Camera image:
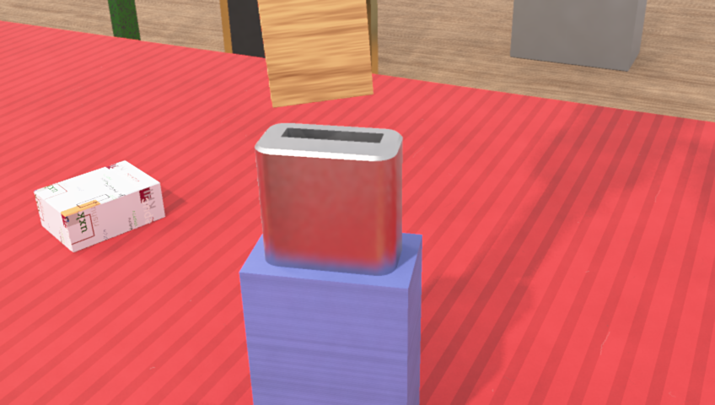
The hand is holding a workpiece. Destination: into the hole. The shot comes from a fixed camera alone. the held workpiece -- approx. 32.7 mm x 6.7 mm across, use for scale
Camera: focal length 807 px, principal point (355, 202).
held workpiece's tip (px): (322, 98)
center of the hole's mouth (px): (332, 135)
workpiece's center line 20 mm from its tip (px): (315, 37)
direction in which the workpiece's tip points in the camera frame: [0.09, 0.90, 0.43]
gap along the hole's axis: 14.6 mm
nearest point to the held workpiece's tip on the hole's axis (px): (330, 94)
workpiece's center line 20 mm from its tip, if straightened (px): (319, 38)
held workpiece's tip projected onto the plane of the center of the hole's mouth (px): (324, 139)
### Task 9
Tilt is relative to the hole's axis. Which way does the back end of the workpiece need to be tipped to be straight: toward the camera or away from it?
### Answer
The back end needs to be tipped toward the camera.
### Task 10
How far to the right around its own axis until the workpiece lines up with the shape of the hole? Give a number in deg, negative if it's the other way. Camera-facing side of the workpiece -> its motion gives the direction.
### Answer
-21
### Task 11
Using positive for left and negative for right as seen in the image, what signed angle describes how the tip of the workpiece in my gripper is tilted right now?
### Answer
-4°
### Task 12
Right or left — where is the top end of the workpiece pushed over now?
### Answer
It is pushed over to the left.
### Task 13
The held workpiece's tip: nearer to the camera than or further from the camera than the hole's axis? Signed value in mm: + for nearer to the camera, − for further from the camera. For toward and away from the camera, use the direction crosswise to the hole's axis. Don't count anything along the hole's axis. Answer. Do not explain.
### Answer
3.4
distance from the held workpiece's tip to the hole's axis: 4.4 mm
